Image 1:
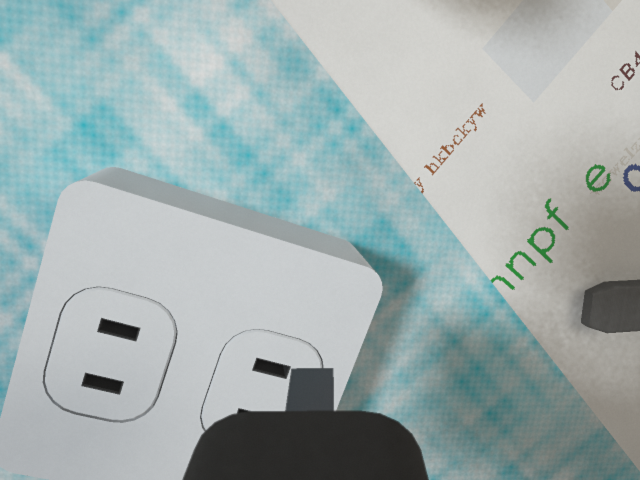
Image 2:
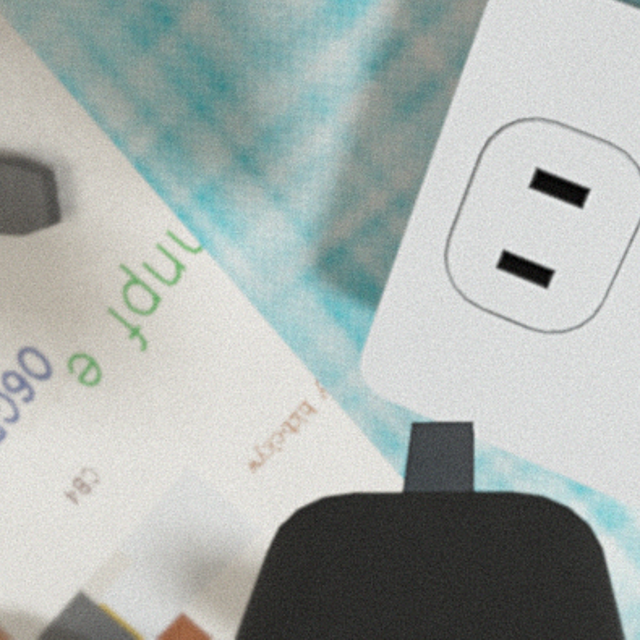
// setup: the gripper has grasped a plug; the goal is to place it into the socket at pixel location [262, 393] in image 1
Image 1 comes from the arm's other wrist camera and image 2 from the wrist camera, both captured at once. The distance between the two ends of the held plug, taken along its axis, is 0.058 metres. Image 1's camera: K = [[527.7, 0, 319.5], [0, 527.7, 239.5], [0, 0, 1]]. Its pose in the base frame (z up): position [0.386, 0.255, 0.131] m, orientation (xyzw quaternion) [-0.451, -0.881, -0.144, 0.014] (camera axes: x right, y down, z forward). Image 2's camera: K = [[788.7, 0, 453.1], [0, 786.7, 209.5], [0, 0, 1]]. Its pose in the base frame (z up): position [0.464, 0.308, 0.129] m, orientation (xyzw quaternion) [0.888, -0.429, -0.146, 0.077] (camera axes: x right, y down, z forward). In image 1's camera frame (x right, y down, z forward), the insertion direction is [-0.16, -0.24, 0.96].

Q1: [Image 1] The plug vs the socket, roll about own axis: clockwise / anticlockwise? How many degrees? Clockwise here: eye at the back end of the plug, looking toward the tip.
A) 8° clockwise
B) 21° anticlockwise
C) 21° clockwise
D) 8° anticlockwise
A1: B
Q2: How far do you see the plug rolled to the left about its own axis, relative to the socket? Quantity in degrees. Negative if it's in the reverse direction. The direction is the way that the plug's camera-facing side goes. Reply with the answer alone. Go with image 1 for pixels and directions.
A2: 21
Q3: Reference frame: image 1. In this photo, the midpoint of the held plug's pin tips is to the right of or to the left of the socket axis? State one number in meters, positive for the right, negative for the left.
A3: 0.009
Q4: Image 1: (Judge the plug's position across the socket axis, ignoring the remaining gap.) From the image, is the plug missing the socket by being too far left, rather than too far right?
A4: No
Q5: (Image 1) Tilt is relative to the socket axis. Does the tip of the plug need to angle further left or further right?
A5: Further left
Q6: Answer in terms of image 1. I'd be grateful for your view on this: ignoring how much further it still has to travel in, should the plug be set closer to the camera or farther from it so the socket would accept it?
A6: farther
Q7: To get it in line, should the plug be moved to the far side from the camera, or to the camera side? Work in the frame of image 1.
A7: To the far side from the camera, 16 mm.
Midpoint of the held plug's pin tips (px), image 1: (313, 408)
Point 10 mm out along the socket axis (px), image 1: (264, 419)
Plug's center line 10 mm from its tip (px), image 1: (311, 450)
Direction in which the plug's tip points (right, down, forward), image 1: [0.02, -0.26, 0.97]
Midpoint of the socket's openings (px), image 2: (542, 229)
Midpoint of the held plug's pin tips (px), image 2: (444, 481)
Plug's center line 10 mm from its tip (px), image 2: (441, 545)
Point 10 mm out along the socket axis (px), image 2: (535, 252)
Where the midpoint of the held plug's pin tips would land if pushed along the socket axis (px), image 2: (493, 339)
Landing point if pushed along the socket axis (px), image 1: (290, 320)
